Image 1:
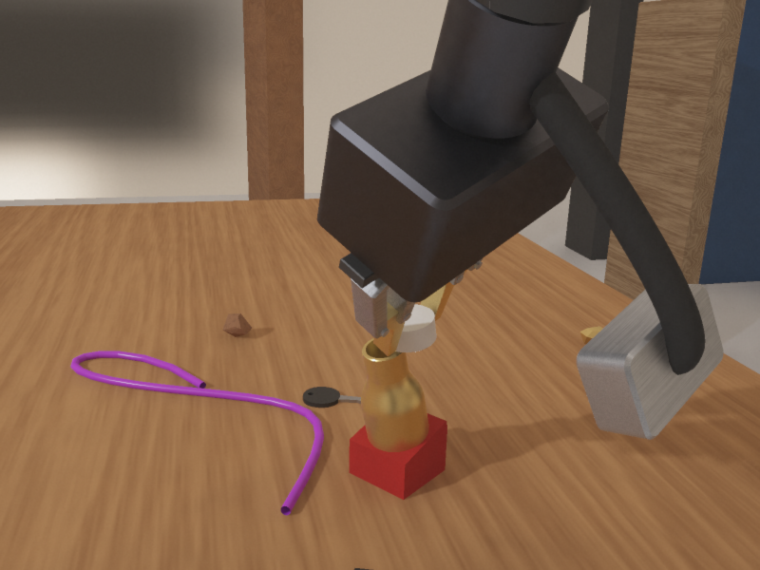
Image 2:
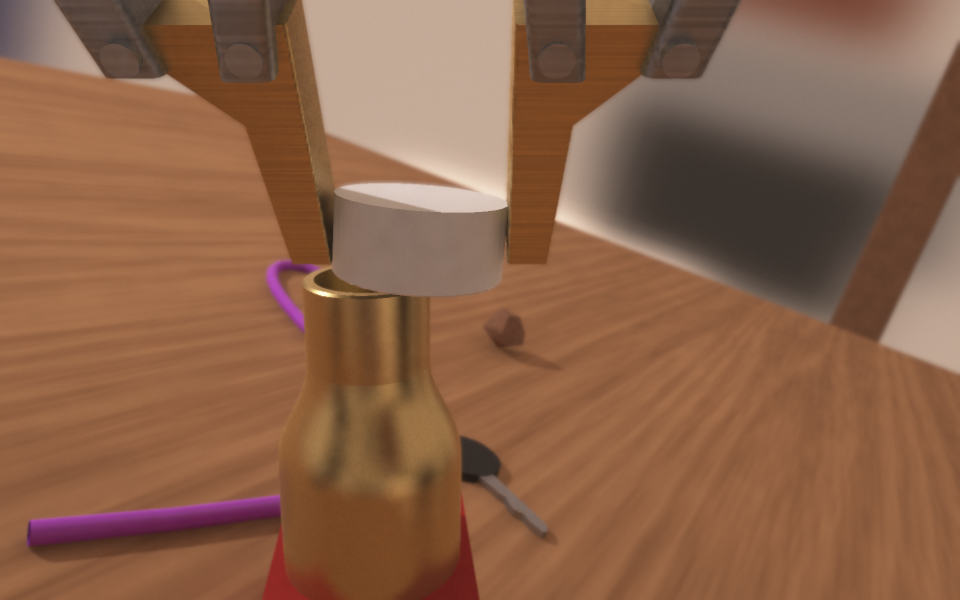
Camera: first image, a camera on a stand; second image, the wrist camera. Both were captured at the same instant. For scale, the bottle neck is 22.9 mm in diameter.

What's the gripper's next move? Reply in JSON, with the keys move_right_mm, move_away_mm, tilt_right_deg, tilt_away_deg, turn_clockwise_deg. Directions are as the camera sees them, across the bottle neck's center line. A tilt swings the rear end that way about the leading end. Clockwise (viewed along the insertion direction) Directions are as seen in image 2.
{"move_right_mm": -8.7, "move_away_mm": 12.2, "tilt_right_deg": -4, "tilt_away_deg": 0, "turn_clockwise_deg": 0}
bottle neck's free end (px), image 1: (383, 347)
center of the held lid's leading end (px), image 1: (410, 338)
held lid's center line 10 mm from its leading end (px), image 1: (408, 322)
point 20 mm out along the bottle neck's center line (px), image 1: (377, 316)
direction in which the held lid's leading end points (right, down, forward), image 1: [0.12, 0.88, 0.45]
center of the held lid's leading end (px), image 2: (417, 273)
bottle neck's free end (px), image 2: (366, 277)
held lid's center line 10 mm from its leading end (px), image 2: (421, 213)
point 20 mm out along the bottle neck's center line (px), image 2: (363, 166)
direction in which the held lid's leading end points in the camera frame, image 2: [-0.08, 0.96, 0.28]
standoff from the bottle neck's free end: 4.1 mm
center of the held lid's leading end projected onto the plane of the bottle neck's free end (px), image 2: (417, 297)
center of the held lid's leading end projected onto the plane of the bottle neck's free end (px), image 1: (411, 344)
